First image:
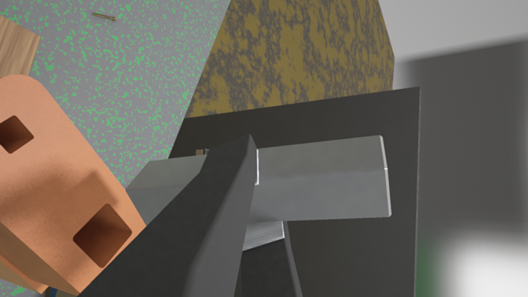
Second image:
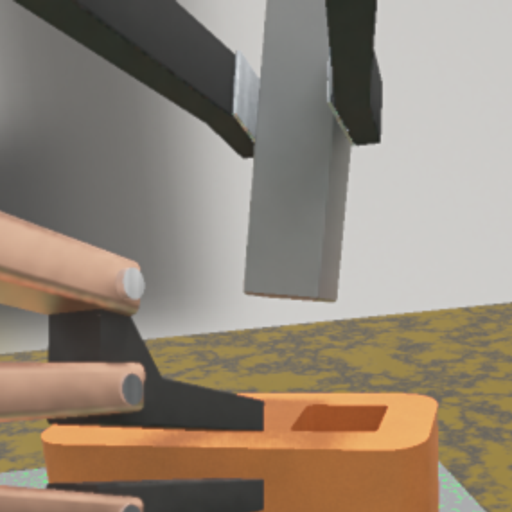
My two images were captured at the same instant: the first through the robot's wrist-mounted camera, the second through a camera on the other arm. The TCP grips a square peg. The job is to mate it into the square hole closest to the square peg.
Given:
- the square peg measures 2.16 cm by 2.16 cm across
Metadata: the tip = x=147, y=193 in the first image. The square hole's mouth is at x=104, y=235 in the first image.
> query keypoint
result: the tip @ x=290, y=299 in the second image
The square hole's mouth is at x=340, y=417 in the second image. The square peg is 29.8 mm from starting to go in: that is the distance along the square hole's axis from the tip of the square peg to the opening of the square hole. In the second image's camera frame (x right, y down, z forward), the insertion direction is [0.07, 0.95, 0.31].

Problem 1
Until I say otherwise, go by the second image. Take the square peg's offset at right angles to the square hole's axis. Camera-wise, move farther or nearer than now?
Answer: Nearer

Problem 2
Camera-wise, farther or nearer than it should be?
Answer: Farther

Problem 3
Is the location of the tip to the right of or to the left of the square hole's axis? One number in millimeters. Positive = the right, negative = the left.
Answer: -11.6

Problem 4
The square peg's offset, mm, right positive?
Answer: -11.6 mm

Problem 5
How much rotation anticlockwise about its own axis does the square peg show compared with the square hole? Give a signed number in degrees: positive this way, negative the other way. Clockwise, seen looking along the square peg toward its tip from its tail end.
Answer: -4

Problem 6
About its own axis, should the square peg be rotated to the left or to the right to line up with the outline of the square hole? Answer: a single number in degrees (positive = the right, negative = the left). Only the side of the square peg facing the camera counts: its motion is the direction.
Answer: 4

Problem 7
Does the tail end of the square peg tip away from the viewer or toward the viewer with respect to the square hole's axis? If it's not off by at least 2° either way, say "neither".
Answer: Away

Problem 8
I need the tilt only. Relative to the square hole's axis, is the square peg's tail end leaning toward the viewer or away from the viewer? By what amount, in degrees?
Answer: Away, 11°
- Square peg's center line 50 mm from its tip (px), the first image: x=249, y=185
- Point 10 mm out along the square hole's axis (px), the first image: x=117, y=237
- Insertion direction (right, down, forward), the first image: [-0.84, 0.05, 0.53]
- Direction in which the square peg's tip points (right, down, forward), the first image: [-0.94, 0.10, 0.31]
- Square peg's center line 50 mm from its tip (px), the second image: x=306, y=114
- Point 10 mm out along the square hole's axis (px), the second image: x=338, y=382
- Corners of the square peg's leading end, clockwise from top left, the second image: x=245, y=294, x=315, y=300, x=334, y=303, x=268, y=297
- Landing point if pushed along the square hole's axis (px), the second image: x=297, y=401
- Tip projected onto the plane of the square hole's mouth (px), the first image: x=107, y=191

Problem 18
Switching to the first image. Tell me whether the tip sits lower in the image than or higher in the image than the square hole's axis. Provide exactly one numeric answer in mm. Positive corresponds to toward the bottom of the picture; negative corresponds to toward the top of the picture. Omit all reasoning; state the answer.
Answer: -21.2
